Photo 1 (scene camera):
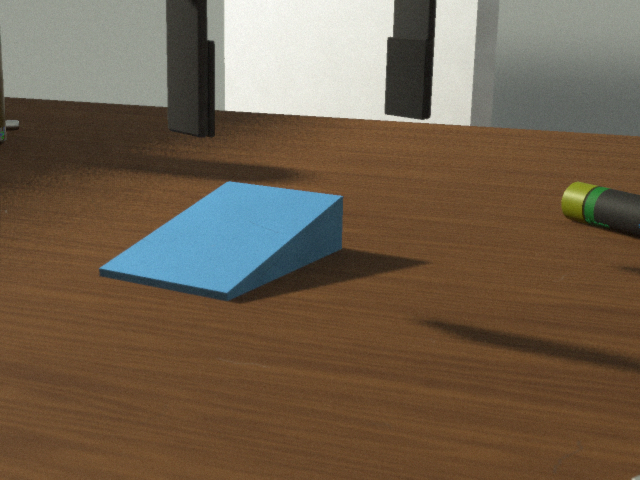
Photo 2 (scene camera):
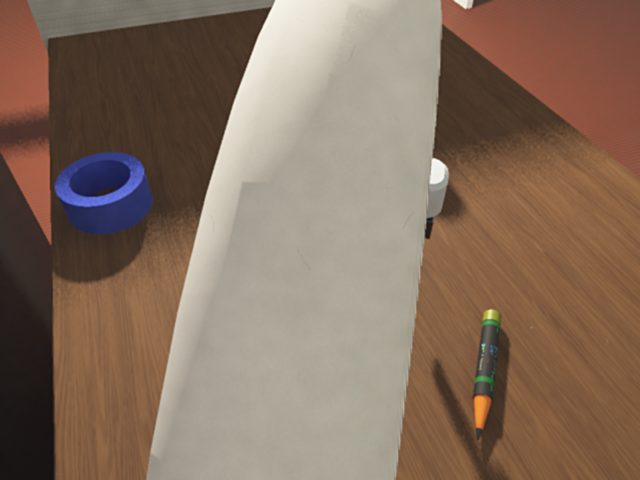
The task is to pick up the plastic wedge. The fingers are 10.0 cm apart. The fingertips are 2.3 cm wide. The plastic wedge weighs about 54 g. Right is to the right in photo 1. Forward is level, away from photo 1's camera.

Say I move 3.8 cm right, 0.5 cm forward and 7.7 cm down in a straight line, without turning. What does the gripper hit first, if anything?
The plastic wedge
